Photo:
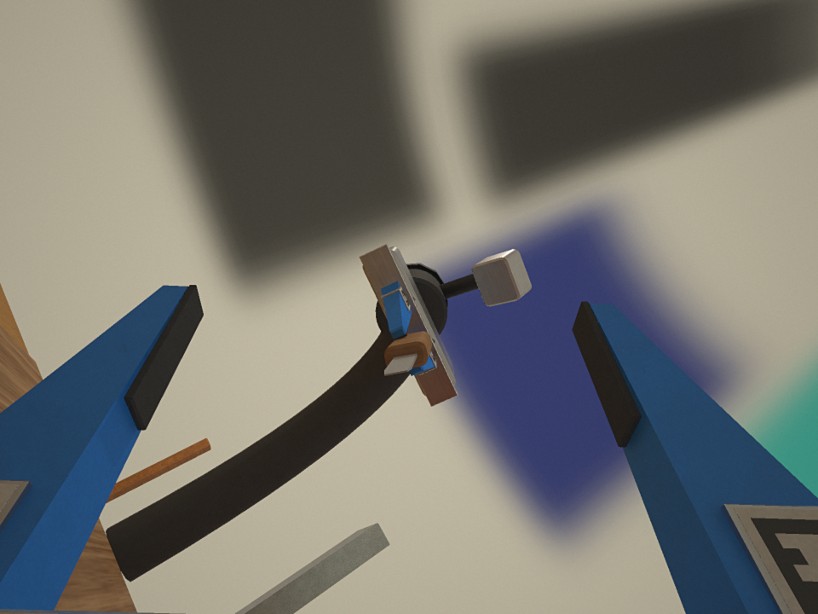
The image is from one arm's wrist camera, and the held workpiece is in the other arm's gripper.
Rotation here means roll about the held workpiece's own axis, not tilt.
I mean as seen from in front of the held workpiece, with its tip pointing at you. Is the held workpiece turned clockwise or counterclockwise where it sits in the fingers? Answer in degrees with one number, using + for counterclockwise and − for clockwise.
-13
